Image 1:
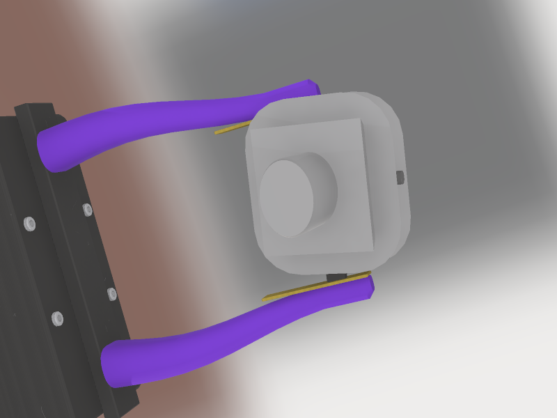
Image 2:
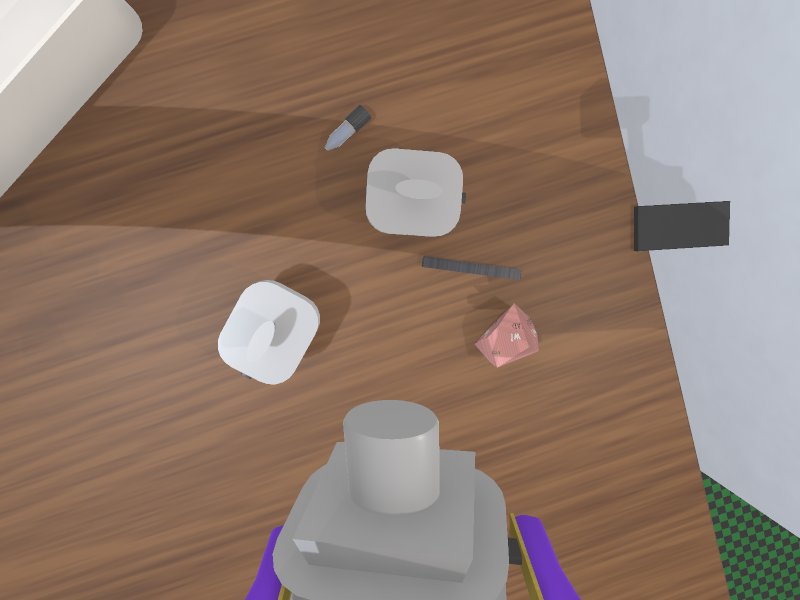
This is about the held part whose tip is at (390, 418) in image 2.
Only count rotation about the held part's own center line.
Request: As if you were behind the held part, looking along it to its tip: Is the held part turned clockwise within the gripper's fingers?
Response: no
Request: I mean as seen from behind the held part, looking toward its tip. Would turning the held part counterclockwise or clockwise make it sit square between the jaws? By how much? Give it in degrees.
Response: clockwise, 10°
